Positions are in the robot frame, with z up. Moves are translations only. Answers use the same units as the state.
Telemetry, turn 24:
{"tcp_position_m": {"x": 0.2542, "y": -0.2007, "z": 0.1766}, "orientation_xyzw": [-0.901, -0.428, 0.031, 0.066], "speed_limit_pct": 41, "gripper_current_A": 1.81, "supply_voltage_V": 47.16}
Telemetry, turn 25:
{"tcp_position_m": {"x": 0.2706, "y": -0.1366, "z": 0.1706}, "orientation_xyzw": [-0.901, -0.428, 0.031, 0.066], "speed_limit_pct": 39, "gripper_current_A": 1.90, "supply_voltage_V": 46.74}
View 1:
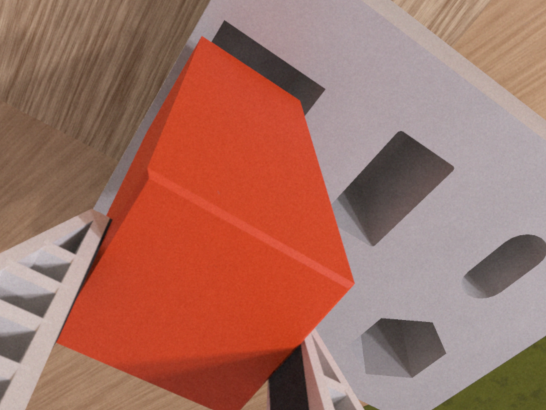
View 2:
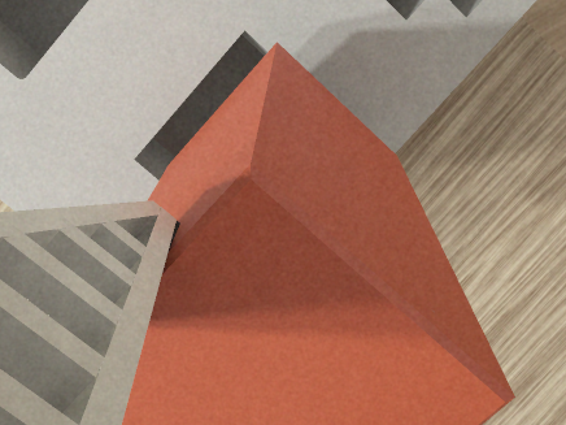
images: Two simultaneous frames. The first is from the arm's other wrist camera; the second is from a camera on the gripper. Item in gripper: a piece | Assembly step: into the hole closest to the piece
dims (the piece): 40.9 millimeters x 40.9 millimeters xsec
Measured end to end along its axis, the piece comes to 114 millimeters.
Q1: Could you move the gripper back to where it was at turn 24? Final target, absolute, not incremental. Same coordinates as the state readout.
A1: {"x": 0.2542, "y": -0.2007, "z": 0.1766}
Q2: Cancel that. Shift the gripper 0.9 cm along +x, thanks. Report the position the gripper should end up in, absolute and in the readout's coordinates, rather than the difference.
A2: {"x": 0.2796, "y": -0.1366, "z": 0.1706}
